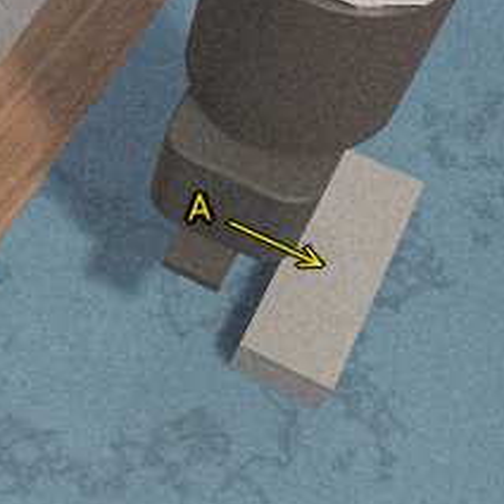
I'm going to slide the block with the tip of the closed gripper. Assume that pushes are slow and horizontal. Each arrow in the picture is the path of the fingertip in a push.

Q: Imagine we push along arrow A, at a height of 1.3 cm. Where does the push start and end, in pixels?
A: From (229, 222) to (320, 264)

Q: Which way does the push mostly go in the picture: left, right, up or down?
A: right

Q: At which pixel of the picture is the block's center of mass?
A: (328, 273)

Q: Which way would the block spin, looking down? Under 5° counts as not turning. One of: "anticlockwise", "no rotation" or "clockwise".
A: no rotation
